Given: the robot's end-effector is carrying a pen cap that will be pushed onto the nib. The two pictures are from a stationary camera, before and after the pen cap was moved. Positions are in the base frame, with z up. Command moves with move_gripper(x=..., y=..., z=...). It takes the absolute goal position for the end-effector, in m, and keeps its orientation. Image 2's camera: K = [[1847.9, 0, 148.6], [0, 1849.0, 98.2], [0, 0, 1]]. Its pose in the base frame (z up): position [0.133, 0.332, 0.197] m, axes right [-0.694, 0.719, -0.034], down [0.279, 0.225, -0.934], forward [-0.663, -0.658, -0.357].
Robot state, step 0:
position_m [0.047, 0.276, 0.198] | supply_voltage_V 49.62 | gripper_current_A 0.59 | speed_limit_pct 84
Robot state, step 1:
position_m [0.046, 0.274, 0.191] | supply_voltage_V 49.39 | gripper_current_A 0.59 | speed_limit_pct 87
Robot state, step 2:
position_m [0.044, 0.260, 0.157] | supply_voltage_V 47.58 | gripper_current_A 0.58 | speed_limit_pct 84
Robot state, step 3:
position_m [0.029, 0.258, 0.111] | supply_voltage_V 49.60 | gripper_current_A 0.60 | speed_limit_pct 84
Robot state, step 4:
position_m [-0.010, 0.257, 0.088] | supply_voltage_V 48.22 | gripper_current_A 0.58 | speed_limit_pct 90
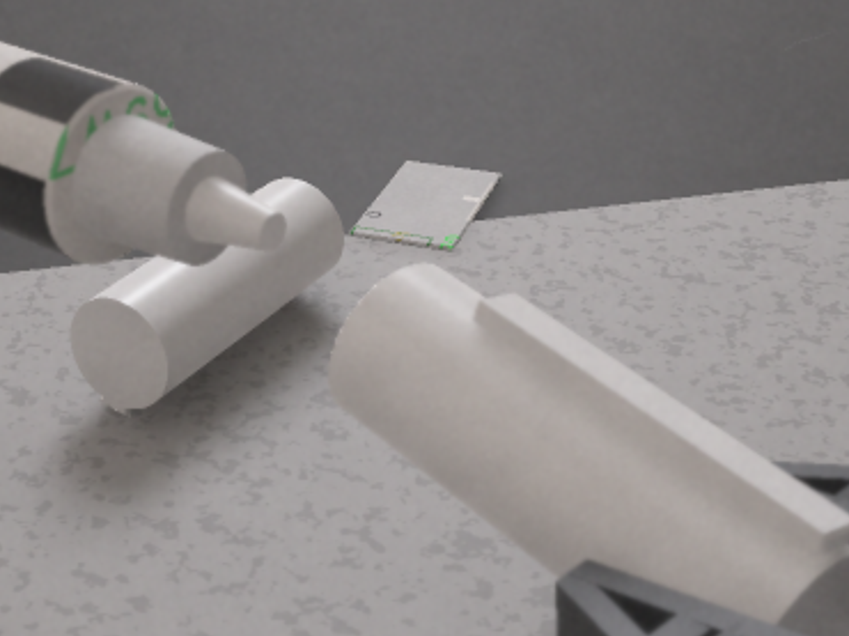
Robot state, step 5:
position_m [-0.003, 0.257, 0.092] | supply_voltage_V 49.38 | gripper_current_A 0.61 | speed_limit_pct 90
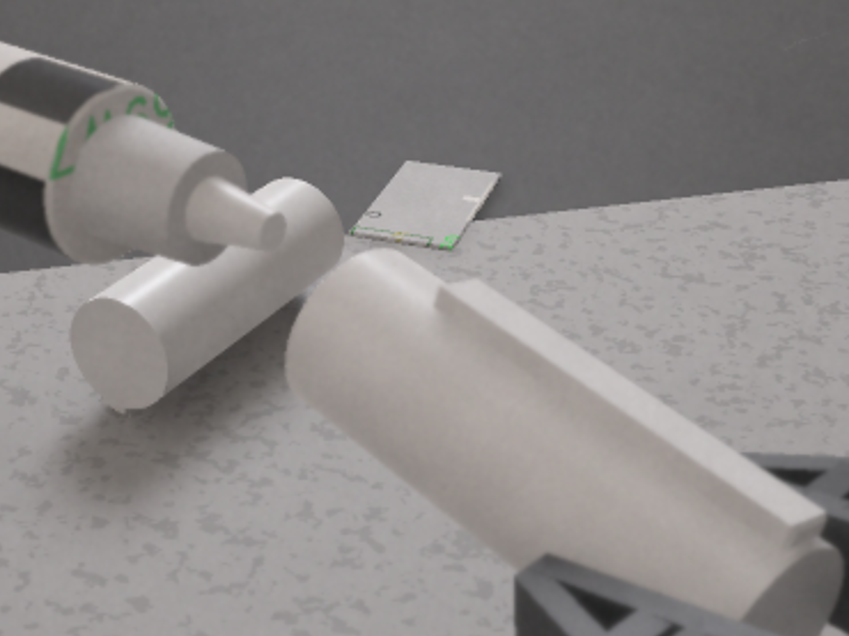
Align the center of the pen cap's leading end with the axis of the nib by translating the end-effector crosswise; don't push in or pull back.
move_gripper(x=-0.004, y=0.257, z=0.100)

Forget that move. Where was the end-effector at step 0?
[0.047, 0.276, 0.198]

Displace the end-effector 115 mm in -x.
move_gripper(x=-0.118, y=0.257, z=0.092)
